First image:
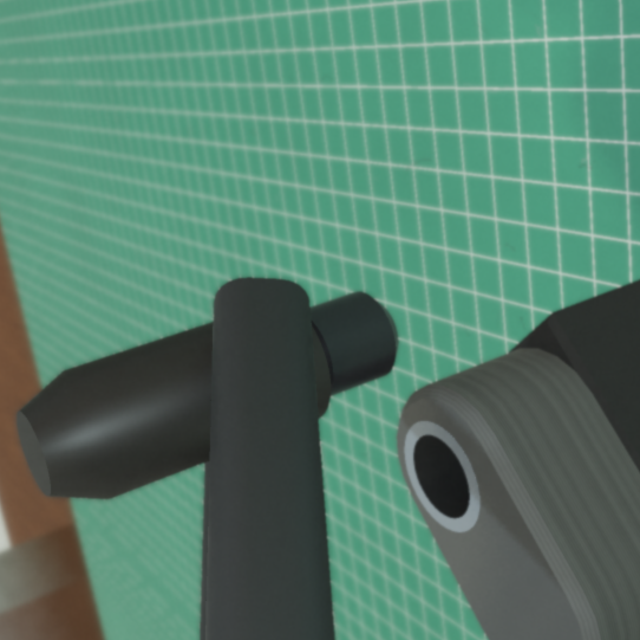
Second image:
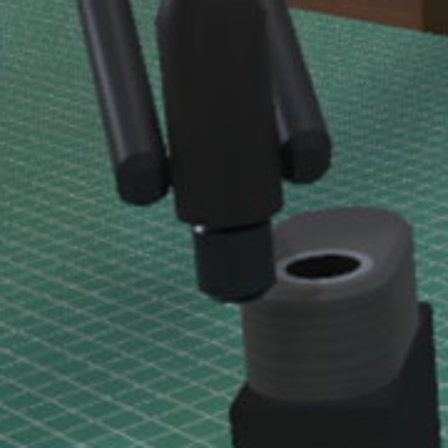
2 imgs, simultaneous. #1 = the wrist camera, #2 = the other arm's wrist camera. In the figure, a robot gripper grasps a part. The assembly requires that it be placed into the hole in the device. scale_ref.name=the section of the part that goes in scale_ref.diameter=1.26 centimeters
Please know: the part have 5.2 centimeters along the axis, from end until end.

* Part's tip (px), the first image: x=379, y=330
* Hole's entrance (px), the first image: x=440, y=476
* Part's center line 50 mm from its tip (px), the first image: x=46, y=449
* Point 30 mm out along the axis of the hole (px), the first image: x=262, y=554
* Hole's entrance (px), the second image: x=322, y=266
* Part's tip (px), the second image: x=238, y=294
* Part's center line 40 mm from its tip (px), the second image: x=214, y=47
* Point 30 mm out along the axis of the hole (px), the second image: x=308, y=93
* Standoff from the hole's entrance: 3.0 mm
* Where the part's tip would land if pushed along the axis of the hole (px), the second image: x=239, y=311
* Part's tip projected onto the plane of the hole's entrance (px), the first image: x=397, y=324
